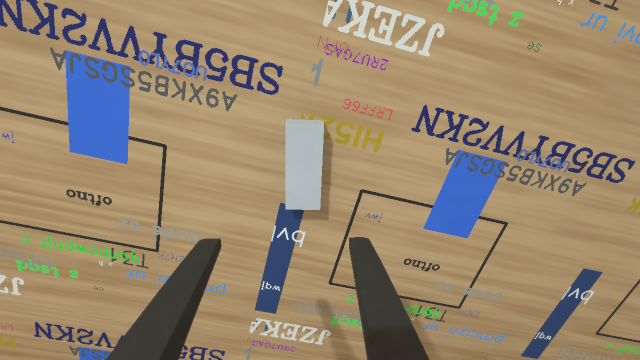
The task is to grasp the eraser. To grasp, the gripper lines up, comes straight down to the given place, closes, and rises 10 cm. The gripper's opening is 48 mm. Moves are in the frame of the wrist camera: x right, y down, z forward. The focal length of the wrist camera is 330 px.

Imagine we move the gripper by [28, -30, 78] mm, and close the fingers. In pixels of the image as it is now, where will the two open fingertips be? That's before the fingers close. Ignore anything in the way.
[304, 168] and [382, 168]

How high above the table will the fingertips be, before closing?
6 mm

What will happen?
A finger hits the eraser on the way in.

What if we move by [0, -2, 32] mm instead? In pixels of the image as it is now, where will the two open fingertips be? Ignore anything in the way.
[241, 224] and [343, 224]

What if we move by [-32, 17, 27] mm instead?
[167, 267] and [273, 266]

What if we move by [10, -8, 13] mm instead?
[255, 216] and [370, 215]

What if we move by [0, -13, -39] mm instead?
[175, 219] and [361, 218]

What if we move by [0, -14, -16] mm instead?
[206, 208] and [353, 207]

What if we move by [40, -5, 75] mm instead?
[324, 209] and [403, 209]

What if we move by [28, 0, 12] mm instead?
[299, 236] and [415, 235]
